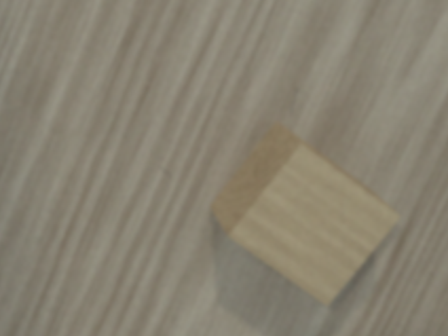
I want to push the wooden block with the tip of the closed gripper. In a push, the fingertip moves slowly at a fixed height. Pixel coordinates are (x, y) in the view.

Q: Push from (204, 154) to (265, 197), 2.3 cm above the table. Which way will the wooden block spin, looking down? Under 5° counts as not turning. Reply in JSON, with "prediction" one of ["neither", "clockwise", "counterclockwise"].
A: {"prediction": "neither"}
